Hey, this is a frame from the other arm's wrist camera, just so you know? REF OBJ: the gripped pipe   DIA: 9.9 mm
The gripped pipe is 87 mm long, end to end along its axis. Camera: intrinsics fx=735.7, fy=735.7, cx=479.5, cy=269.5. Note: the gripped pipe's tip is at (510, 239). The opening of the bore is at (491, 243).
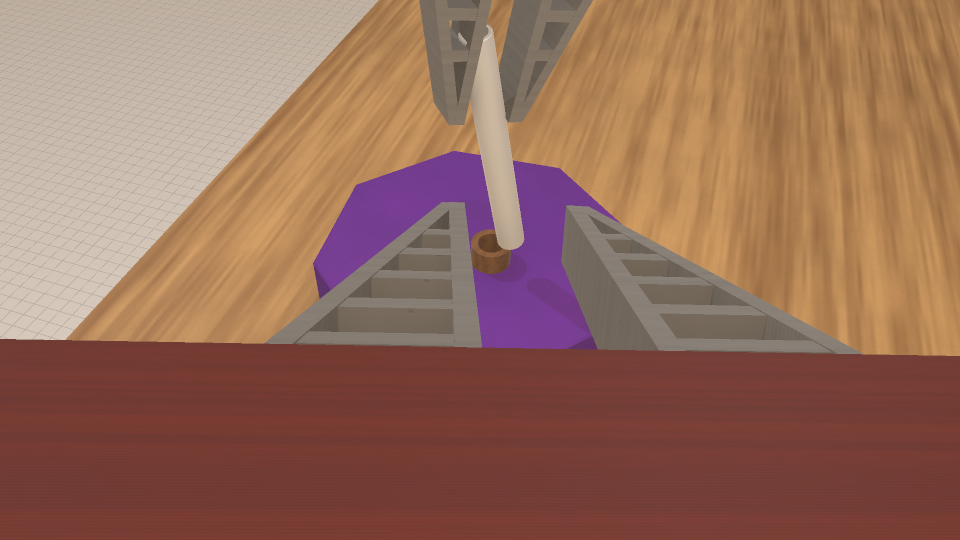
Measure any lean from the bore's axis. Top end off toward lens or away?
toward

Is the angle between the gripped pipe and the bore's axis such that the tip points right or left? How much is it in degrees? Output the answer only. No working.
right, 10°

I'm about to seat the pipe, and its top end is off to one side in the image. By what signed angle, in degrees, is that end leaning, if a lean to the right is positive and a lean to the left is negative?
-10°

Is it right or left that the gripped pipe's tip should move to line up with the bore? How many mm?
left, 7 mm

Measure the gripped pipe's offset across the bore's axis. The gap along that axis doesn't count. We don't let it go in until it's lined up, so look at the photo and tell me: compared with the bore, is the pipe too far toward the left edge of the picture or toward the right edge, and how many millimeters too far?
Toward the right edge, 7 mm

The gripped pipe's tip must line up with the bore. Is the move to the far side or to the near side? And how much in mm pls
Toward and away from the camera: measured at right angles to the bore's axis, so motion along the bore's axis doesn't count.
far side, 6 mm

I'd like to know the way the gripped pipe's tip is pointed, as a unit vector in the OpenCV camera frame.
[0.15, 0.63, 0.76]

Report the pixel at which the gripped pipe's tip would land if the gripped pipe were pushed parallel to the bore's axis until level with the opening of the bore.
(509, 255)
